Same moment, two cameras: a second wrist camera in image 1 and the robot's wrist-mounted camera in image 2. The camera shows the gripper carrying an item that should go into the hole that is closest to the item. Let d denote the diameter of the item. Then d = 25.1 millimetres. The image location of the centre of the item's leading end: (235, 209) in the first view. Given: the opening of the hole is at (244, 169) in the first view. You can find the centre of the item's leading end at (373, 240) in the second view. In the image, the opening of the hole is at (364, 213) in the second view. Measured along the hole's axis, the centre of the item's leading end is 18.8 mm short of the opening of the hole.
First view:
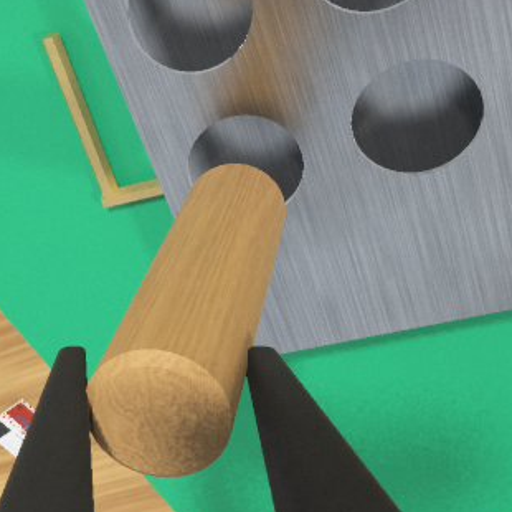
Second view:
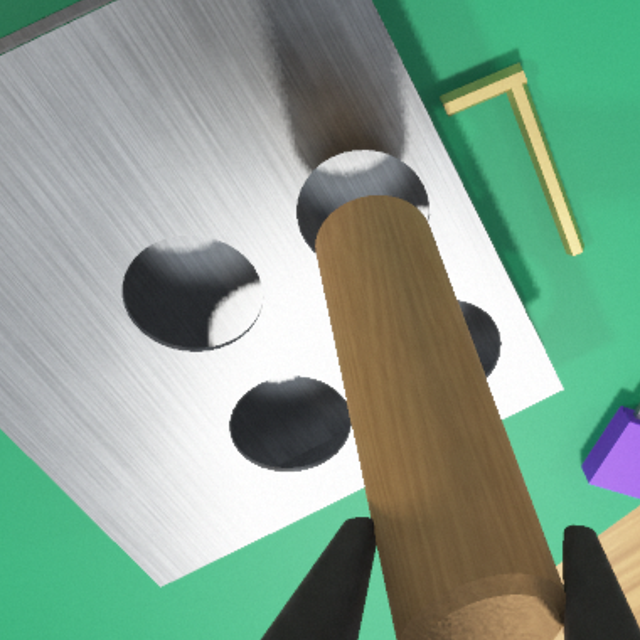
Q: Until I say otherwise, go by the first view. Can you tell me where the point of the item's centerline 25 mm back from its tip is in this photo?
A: (221, 246)

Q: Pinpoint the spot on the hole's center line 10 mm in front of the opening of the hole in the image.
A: (240, 186)

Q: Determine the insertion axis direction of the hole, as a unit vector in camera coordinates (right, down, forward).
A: [0.25, -0.61, 0.75]

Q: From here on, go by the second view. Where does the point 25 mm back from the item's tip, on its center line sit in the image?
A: (393, 310)

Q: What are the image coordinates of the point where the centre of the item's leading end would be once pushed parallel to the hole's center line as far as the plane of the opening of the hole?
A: (365, 206)

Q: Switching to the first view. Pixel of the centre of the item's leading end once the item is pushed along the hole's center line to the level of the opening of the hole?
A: (243, 174)

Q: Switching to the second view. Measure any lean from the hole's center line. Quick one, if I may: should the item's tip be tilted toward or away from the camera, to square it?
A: Away

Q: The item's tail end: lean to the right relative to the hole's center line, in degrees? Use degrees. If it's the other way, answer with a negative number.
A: 1.1

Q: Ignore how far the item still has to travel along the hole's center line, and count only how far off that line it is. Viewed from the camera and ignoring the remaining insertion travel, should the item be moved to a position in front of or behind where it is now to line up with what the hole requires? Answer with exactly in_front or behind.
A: behind

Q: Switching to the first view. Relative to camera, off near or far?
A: Far

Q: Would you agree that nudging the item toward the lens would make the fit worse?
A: No

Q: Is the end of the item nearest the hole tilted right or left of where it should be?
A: right
